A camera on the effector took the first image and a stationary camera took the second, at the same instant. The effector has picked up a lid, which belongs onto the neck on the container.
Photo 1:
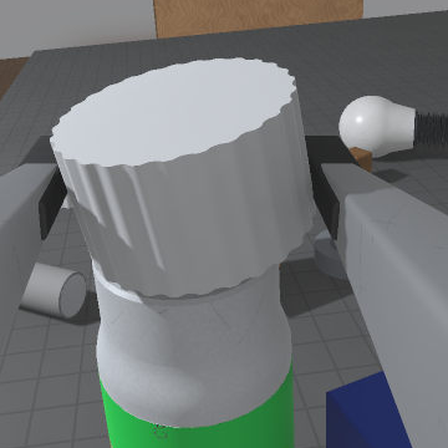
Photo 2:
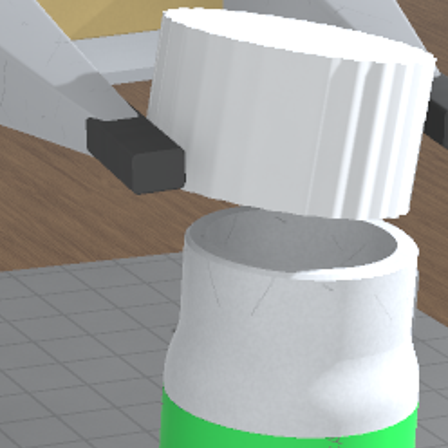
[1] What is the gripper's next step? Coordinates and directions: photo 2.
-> Tilt the lid's back end 6 degrees left and 7 degrees towards the camera, pivoting on its lower end. Shift the lid 5.7 mm right and 1.9 mm towards the camera. Then slide it straight on.
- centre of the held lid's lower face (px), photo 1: (200, 219)
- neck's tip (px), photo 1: (184, 245)
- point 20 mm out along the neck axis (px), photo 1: (177, 166)
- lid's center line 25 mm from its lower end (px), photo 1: (174, 117)
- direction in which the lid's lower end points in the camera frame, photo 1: [0.22, 0.89, 0.41]
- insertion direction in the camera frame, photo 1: [0.08, 0.93, 0.35]
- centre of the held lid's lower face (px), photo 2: (274, 186)
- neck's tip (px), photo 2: (301, 237)
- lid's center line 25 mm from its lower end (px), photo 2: (297, 51)
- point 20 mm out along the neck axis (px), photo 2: (309, 132)
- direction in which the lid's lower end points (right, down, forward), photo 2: [-0.17, 0.95, 0.25]
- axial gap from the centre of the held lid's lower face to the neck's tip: 8.8 mm
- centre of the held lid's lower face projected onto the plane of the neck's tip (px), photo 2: (271, 232)
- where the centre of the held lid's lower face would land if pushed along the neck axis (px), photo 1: (203, 253)
